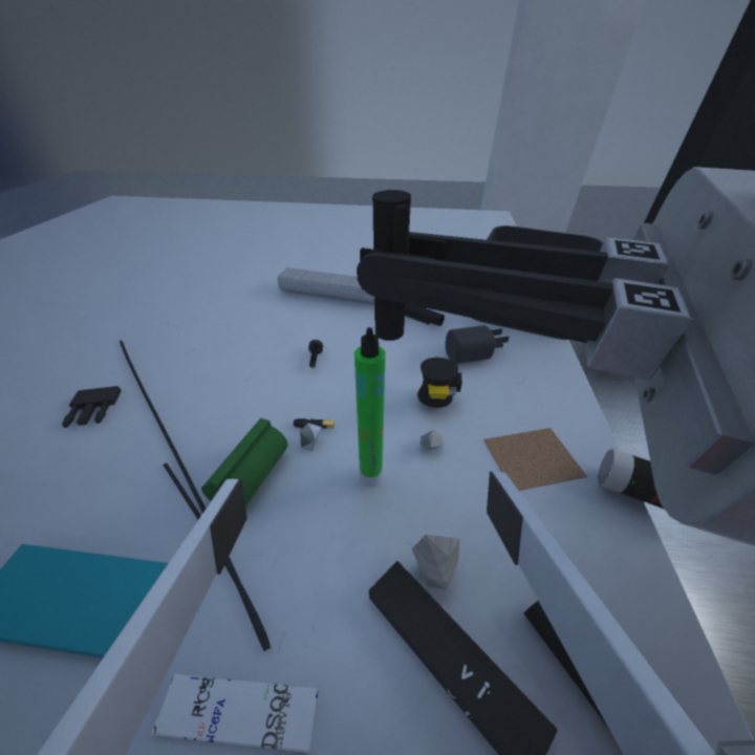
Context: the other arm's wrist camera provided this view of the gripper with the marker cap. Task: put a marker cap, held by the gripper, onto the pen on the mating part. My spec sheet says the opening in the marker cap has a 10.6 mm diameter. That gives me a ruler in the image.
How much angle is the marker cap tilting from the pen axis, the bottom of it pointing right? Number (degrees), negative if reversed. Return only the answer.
1
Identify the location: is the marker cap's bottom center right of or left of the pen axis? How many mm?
9 mm right
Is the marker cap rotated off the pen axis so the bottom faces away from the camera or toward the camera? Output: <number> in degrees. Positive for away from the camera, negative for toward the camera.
2
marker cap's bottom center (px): (389, 332)
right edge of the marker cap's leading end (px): (404, 332)
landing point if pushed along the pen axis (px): (389, 333)
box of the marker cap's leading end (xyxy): [374, 324, 404, 341]
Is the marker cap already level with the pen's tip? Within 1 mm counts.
yes
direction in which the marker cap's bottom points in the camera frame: [0.02, 0.73, 0.69]
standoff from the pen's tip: 1 mm
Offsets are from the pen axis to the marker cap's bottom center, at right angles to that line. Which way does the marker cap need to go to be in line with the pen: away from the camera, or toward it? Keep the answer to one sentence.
It needs to go away from the camera.
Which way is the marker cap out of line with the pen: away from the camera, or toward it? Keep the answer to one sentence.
It is out of line toward the camera.
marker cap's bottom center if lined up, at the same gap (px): (369, 327)
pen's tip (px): (369, 328)
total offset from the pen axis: 10 mm
